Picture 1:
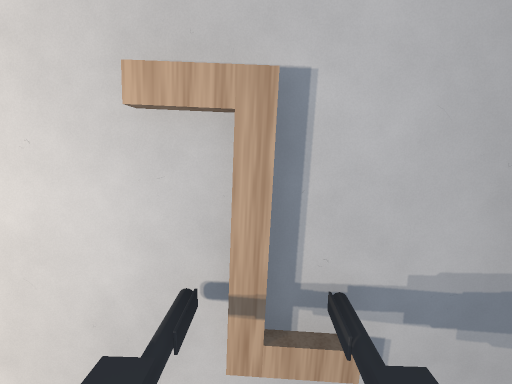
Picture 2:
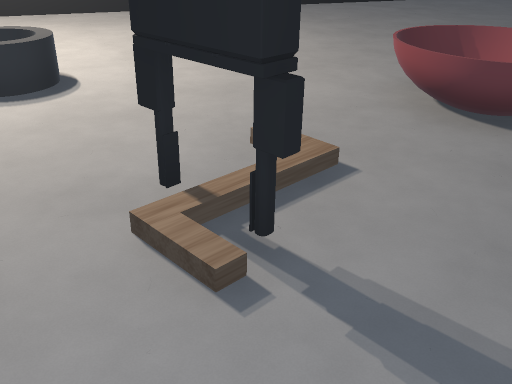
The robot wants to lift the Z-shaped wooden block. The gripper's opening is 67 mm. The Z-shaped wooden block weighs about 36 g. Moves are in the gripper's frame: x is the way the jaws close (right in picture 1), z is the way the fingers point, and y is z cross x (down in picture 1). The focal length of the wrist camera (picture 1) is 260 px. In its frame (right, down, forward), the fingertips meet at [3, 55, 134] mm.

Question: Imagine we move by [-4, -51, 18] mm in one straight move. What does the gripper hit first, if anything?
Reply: The table
